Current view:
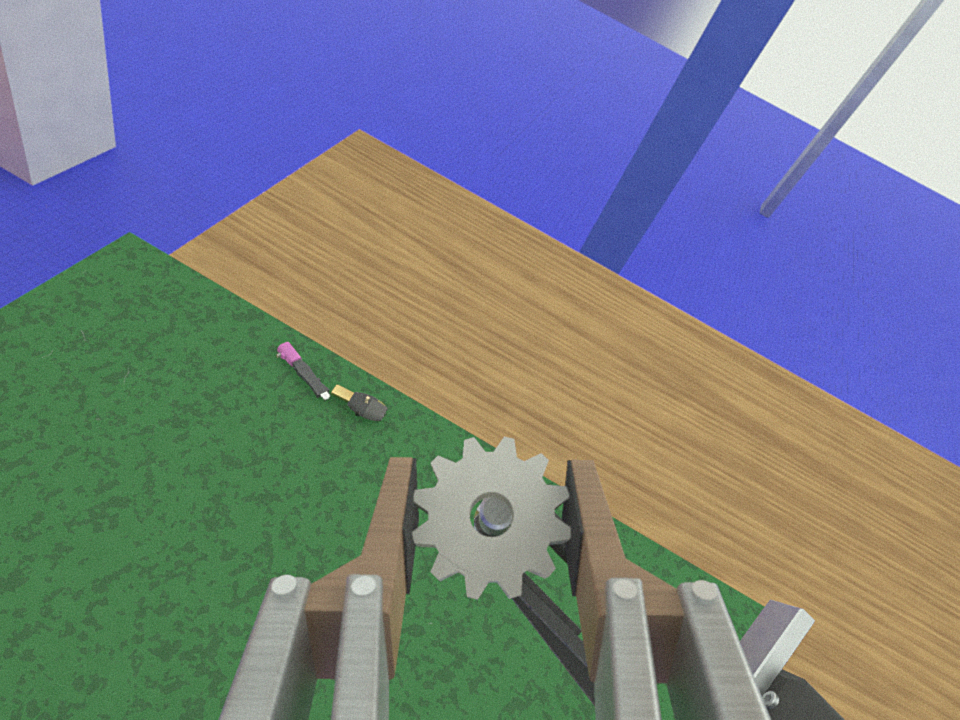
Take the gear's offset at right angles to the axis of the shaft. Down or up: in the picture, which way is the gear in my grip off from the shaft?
down
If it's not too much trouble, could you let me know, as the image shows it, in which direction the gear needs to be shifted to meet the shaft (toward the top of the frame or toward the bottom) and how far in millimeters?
Toward the top of the frame, 3.5 mm
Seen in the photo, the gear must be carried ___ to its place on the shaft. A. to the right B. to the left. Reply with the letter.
A
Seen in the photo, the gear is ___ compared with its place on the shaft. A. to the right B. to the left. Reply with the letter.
B
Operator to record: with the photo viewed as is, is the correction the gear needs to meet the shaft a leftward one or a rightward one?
Rightward
